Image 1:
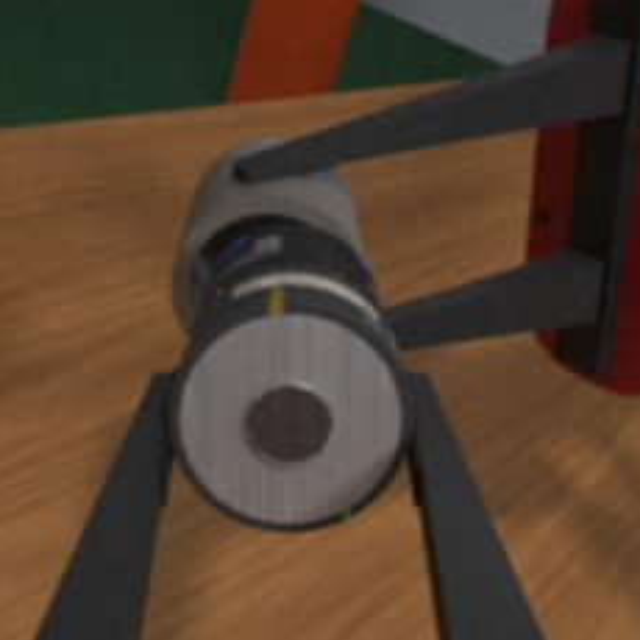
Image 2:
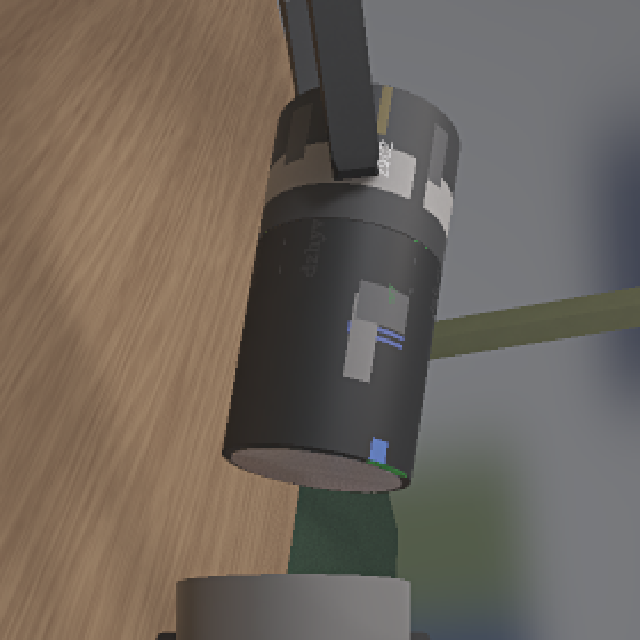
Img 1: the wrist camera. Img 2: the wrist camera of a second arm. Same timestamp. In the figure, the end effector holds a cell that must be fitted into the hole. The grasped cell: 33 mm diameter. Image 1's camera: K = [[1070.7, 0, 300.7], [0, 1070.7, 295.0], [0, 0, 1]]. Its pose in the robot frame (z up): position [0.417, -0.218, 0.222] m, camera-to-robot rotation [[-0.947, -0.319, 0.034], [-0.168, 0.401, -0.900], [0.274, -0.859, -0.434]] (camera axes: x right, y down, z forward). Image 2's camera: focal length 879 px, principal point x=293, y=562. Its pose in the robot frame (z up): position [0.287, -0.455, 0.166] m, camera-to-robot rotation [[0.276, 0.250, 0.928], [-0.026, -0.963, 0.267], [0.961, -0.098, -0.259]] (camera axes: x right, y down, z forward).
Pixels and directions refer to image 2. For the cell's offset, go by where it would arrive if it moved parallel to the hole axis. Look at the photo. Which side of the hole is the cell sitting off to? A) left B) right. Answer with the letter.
B
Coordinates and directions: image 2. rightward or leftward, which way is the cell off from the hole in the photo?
rightward
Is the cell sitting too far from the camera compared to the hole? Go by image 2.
No
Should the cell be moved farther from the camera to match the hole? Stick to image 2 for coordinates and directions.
Yes
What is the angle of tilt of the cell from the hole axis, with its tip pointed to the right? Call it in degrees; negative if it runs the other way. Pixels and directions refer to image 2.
-9
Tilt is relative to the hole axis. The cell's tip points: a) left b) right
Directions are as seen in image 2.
a
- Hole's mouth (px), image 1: x=268, y=290
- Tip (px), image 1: x=291, y=309
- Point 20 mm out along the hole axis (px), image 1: x=266, y=330
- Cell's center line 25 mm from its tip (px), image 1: x=290, y=346
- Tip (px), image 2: x=315, y=472
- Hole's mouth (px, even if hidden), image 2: x=293, y=583
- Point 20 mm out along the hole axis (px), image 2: x=293, y=471
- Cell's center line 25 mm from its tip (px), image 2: x=337, y=333
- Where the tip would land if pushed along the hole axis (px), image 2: x=316, y=581
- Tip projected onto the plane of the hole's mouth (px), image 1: x=291, y=272
